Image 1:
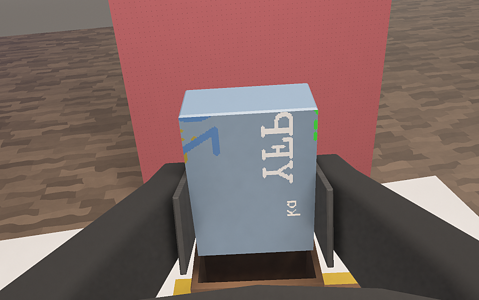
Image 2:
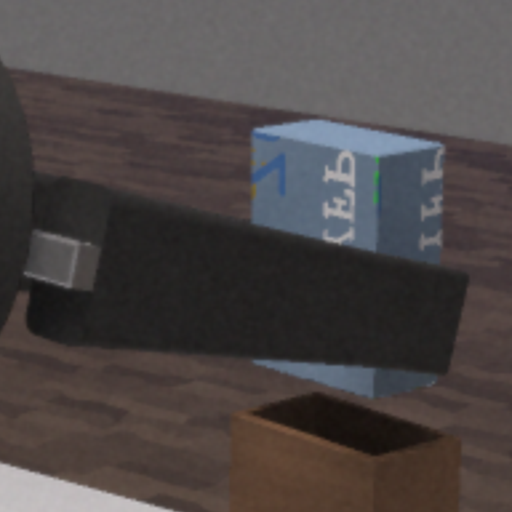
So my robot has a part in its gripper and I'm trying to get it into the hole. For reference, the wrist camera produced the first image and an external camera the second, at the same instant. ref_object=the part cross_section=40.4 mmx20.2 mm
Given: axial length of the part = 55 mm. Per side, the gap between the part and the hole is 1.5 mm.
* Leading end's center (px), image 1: (254, 235)
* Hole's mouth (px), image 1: (255, 258)
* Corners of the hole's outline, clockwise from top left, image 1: (202, 240), (307, 235), (316, 278), (197, 283)
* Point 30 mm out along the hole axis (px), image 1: (253, 194)
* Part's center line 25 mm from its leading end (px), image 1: (251, 179)
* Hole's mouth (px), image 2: (344, 424)
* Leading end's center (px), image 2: (343, 374)
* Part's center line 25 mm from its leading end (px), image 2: (344, 267)
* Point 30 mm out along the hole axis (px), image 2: (347, 298)
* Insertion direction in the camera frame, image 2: [-0.02, 0.94, 0.35]
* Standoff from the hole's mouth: 12 mm
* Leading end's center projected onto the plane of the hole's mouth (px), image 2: (341, 425)
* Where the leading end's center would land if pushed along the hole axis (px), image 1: (255, 259)
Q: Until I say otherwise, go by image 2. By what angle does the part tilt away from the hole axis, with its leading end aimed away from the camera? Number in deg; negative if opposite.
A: 0
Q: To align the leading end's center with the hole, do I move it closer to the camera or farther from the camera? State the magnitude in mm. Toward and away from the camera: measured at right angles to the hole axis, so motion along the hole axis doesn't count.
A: 1 mm farther
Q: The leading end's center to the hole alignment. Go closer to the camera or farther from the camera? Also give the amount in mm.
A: 1 mm farther
